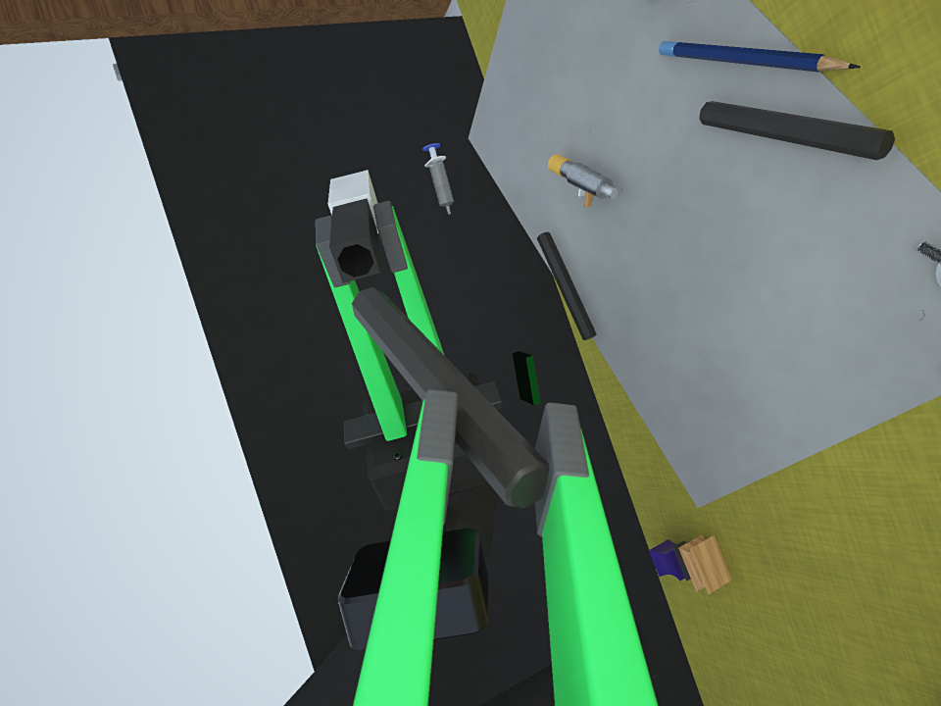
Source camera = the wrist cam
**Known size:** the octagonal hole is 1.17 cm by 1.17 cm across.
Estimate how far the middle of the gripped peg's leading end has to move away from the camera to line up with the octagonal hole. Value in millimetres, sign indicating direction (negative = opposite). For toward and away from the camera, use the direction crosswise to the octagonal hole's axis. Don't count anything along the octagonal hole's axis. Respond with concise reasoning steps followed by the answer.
Tip at (368, 303), octagonal hole at (355, 260)
Gap along the axis ≈ 22.3 mm
Pushed straight in, it lands at (366, 273)
Its miss has a component of 12.9 px further from the camera
Scale that way ≈ 2.61 px/mm
Offset = 12.9 / 2.61 = 4.9 mm
=> -4.9
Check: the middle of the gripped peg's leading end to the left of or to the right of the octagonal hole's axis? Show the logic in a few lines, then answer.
Tip at (368, 303), octagonal hole at (355, 260)
Gap along the axis ≈ 22.3 mm
Pushed straight in, it lands at (366, 273)
Its miss has a component of 10.7 px to the right
Scale that way ≈ 2.89 px/mm
Offset = 10.7 / 2.89 = 3.7 mm
=> Right
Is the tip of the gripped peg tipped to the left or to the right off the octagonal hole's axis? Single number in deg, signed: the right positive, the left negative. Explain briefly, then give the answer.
Tip at (368, 303)
50 mm back along its center line: (436, 380)
If it were straight, that would be at (372, 397)
The difference has a component of 64.0 px to the right
At about 3.93 px/mm, that's 64.0 / 3.93 = 16.3 mm
Its rear end leans asin(16.3 / 50) = 19° that way, so its tip points to the left
=> -19
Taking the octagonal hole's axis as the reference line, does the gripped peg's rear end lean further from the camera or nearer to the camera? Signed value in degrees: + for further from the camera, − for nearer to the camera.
-3
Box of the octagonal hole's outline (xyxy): [338, 244, 373, 276]
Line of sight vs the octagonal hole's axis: 24°
